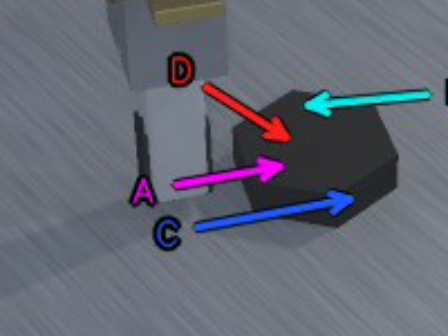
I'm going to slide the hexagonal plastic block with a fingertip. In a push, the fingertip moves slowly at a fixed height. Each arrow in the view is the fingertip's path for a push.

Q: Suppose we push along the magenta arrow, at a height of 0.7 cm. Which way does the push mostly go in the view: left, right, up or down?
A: right

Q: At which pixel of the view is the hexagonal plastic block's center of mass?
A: [314, 157]

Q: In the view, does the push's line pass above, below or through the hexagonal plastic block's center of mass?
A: Through it

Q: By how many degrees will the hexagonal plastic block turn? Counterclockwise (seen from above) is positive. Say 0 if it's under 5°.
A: 0
